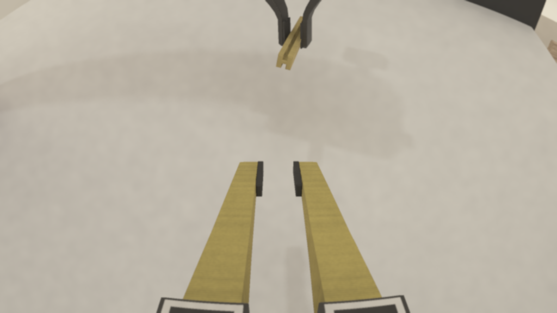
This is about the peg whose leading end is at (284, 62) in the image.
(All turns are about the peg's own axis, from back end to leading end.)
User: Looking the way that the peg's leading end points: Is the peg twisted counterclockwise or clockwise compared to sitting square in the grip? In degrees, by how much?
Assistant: 12° counterclockwise
